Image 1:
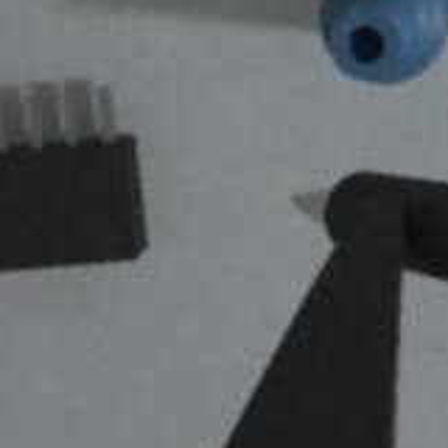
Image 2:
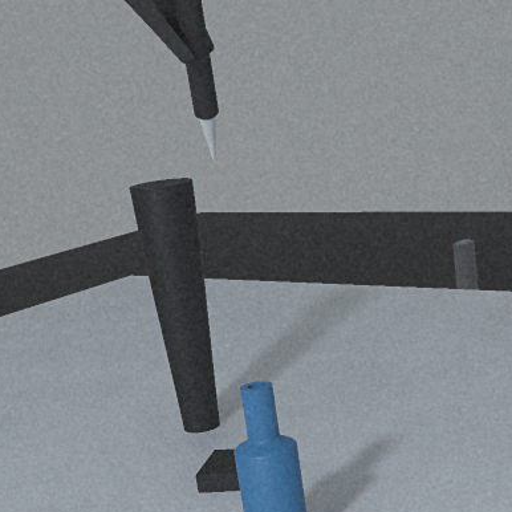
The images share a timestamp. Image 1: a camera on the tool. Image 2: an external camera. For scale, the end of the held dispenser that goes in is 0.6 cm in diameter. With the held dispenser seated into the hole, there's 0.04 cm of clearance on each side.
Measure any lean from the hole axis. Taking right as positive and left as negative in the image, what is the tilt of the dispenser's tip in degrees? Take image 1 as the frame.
-30°
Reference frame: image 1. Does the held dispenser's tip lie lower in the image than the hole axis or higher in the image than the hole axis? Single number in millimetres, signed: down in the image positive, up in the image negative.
+1.4
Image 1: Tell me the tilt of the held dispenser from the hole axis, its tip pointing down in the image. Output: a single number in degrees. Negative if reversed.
+11
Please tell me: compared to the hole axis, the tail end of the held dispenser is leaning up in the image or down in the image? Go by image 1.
Up
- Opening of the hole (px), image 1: (365, 45)
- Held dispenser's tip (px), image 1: (293, 199)
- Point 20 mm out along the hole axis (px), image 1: (348, 68)
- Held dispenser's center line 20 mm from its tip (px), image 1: (359, 213)
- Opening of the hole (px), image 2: (256, 386)
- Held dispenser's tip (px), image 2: (214, 160)
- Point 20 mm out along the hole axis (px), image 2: (248, 335)
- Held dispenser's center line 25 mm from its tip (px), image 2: (204, 101)
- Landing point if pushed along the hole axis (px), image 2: (249, 389)
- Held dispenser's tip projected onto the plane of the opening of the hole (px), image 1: (386, 53)
